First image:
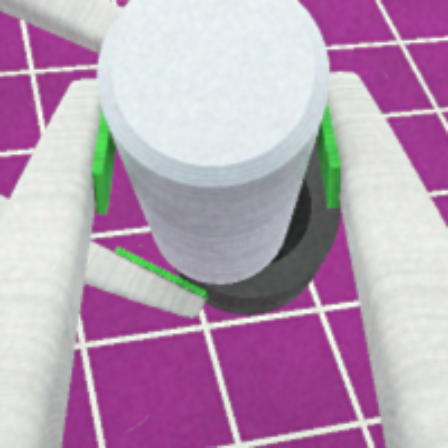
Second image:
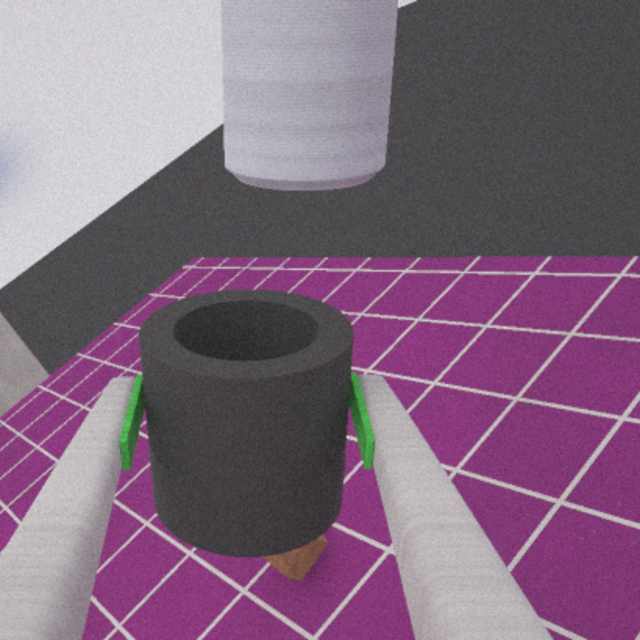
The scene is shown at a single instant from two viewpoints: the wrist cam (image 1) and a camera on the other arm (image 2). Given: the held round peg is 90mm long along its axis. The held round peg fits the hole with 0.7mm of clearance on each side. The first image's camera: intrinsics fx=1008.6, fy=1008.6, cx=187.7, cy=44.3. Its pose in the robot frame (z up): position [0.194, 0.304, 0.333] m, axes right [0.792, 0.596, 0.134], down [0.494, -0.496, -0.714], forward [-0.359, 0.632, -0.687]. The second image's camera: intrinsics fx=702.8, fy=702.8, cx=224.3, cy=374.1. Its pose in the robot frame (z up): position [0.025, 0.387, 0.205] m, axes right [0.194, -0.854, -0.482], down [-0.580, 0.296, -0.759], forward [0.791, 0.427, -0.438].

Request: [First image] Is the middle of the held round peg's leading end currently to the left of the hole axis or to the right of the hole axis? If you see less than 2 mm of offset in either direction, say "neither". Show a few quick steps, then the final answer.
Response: Tip at (219, 215), hole at (248, 204)
Gap along the axis ≈ 30.0 mm
Pushed straight in, it lands at (220, 240)
Its miss has a component of 29.2 px to the left
Scale that way ≈ 4.4 px/mm
Offset = 29.2 / 4.4 = 6.6 mm
Final answer: Left
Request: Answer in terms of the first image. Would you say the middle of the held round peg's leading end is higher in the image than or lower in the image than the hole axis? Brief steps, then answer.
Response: Tip at (219, 215), hole at (248, 204)
Gap along the axis ≈ 30.0 mm
Pushed straight in, it lands at (220, 240)
Its miss has a component of 36.3 px toward the bottom of the picture
Scale that way ≈ 4.39 px/mm
Offset = 36.3 / 4.39 = 8.3 mm
Final answer: Lower
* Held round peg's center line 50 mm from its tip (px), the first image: (216, 152)
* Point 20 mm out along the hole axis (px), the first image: (250, 185)
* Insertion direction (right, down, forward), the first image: [0.04, 0.35, 0.94]
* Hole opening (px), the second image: (245, 328)
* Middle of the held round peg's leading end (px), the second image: (303, 174)
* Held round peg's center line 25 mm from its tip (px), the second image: (308, 12)
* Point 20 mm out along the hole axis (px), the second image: (244, 228)
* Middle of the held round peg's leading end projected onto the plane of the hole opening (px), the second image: (299, 332)
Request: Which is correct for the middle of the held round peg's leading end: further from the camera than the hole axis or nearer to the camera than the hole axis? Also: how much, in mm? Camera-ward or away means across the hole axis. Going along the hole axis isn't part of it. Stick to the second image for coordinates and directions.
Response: Nearer, 1.9 mm
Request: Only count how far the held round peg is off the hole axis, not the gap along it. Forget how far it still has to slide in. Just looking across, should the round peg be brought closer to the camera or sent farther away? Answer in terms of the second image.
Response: farther away
